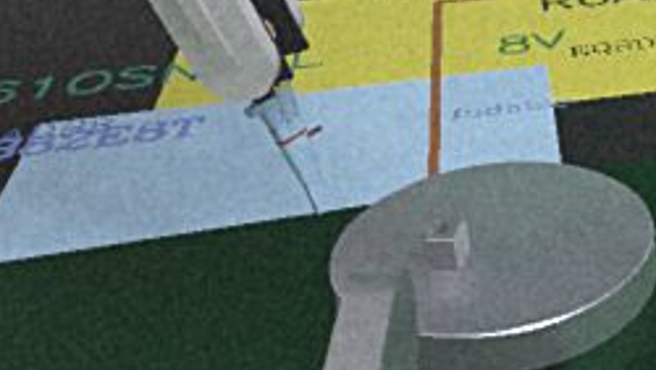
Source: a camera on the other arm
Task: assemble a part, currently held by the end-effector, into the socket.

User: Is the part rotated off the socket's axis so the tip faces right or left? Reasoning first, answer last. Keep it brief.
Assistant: Tip at [325, 209]
20 mm back along its center line: [286, 125]
If it were straight, that would be at [307, 124]
The difference has a component of 21.3 px left
At about 5.08 px/mm, that's 21.3 / 5.08 = 4.2 mm
Its upper end leans asin(4.2 / 20) = 12° that way, so its tip points right
Final answer: right
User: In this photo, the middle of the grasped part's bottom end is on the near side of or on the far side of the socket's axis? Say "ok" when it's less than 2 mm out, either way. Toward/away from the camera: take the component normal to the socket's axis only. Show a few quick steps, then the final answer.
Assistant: Tip at [325, 209], socket at [445, 228]
Gap along the axis ≈ 5.5 mm
Pushed straight in, it lands at [330, 231]
Its miss has a component of 18.6 px to the far side
Scale that way ≈ 2.4 px/mm
Offset = 18.6 / 2.4 = 7.8 mm
Final answer: far side
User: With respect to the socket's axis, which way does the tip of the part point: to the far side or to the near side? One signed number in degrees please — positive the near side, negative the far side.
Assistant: 8
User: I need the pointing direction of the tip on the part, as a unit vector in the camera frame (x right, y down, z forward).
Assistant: [0.30, 0.87, 0.40]
